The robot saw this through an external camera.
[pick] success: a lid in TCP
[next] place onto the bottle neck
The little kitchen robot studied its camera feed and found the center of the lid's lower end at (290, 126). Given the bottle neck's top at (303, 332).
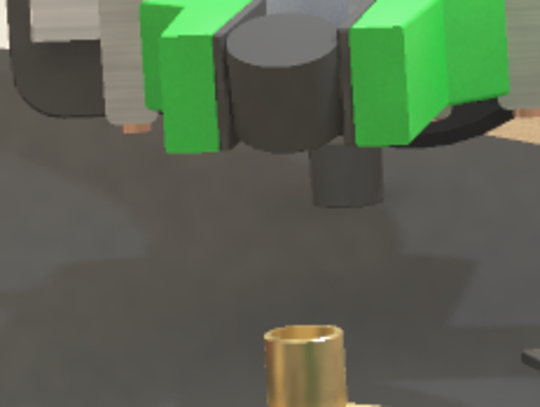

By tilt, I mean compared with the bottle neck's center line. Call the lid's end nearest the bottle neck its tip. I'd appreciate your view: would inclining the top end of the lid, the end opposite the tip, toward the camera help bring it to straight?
No
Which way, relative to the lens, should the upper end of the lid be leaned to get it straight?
Away from the lens
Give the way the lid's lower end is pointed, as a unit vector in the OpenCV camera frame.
[0.10, 0.88, 0.47]
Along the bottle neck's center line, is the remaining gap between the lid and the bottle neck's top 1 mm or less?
no
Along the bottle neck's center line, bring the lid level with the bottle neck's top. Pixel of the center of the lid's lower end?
(303, 330)
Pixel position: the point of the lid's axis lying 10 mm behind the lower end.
(285, 64)
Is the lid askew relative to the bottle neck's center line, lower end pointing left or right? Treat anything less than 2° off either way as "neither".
neither
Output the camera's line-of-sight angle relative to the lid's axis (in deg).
60°
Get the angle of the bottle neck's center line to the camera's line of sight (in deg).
78°
